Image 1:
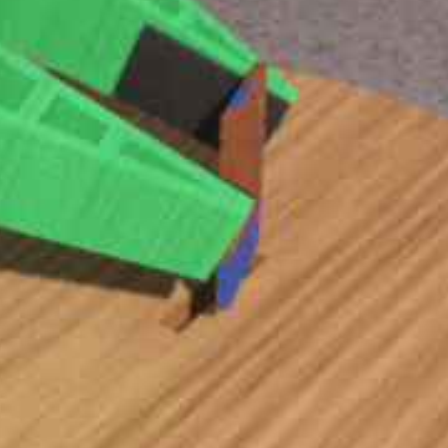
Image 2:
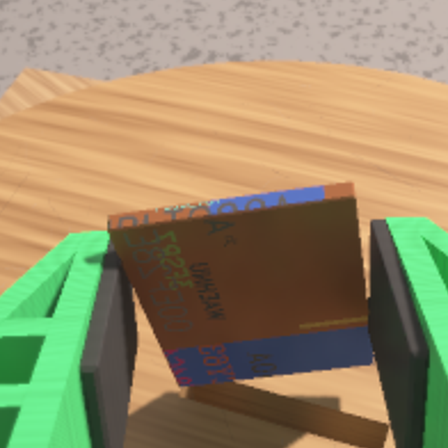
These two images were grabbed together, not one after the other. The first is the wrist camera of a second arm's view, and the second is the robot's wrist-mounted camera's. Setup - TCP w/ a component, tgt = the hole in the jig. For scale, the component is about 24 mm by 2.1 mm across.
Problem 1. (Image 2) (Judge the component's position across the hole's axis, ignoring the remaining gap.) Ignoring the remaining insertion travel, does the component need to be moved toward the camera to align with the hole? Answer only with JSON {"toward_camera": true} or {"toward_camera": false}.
{"toward_camera": true}
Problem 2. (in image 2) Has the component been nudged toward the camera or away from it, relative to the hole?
Away from it
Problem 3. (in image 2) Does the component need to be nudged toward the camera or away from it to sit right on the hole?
Toward it
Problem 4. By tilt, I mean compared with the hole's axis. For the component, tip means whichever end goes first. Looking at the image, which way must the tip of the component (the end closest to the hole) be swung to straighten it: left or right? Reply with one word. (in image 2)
left
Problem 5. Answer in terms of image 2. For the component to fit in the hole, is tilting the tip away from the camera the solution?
No
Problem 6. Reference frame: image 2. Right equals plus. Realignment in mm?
0.9 mm
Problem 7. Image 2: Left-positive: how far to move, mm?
-0.9 mm
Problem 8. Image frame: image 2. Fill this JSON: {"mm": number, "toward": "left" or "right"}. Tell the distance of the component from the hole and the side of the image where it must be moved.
{"mm": 0.9, "toward": "right"}
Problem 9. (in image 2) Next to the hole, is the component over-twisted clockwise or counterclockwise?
counterclockwise
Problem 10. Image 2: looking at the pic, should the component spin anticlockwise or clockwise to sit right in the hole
clockwise
